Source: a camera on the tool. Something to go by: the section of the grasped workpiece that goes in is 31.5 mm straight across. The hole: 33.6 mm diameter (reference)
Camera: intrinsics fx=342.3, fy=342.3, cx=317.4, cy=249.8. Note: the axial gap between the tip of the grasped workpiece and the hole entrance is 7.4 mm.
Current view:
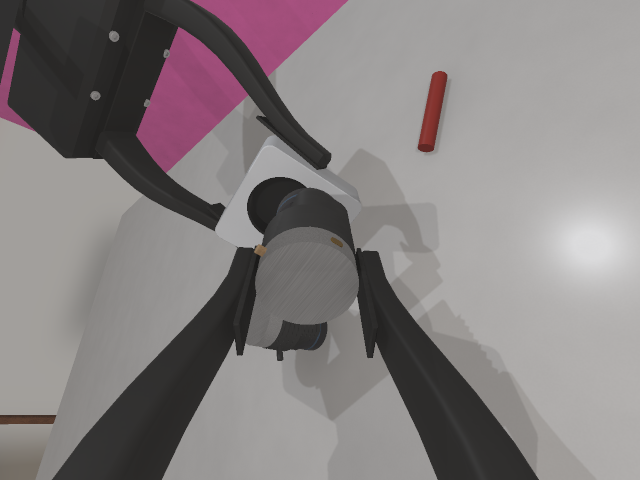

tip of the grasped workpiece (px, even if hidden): [308, 216]
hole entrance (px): [282, 210]
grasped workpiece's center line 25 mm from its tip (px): [308, 242]
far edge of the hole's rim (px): [279, 238]
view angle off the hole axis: 26 degrees
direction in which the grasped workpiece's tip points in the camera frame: [-0.01, -0.53, 0.85]
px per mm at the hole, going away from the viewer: 1.8
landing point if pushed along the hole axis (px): [308, 210]

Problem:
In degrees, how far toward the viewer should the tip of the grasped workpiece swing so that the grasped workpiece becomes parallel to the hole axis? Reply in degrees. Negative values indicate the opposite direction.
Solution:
0

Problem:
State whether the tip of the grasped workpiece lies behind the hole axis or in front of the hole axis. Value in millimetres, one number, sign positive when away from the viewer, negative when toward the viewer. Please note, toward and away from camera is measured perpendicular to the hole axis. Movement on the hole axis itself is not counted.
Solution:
-1.8

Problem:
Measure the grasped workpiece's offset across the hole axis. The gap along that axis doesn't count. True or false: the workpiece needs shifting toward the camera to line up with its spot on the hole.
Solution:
False
